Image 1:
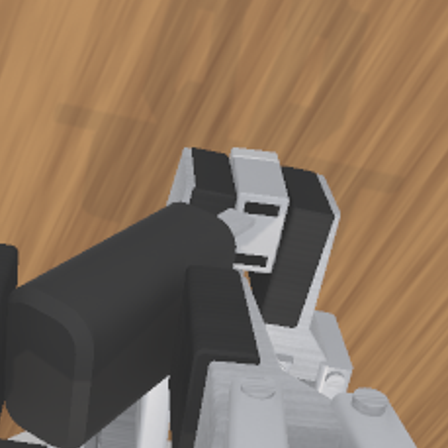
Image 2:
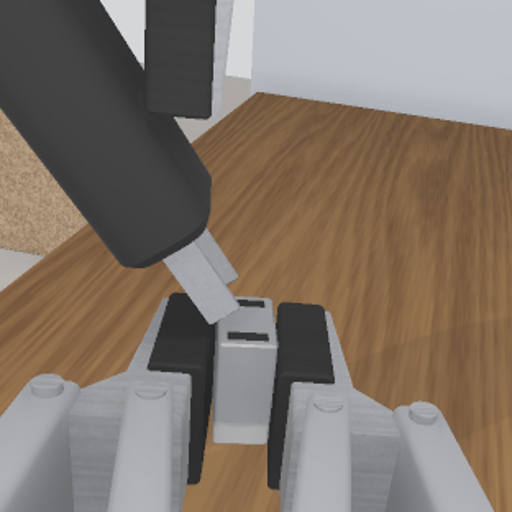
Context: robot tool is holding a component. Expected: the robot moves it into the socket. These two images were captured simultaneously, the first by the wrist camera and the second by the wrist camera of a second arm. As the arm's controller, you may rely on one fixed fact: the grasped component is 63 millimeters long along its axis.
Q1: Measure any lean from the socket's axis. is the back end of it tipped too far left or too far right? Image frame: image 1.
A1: left
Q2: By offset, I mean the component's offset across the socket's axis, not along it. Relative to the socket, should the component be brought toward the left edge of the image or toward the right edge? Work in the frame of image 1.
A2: It should be brought toward the right edge.
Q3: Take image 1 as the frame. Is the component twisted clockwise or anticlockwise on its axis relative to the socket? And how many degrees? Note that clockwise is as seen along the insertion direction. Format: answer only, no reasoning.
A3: 0°
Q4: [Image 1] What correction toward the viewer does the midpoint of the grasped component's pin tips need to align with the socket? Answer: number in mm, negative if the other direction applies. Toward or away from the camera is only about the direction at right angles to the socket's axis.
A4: -1
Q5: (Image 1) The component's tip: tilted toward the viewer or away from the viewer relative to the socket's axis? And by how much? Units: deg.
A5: away, 14°
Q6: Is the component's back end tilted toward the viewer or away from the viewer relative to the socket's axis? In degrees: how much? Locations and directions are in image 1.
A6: toward, 14°
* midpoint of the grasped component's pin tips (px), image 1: (237, 242)
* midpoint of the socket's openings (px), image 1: (255, 235)
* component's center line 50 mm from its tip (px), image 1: (90, 341)
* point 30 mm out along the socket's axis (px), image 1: (270, 315)
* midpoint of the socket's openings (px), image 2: (246, 319)
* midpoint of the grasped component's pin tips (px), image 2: (225, 299)
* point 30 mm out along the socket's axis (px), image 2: (259, 164)
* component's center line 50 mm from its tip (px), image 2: (49, 46)
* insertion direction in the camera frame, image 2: [-0.12, 0.83, 0.54]
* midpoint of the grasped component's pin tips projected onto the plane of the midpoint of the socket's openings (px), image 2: (224, 318)
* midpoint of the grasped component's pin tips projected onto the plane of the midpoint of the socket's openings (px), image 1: (236, 233)
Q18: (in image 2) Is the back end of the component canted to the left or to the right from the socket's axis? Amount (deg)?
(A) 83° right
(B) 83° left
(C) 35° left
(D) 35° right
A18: C
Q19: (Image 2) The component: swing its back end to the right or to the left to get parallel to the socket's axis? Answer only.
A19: right
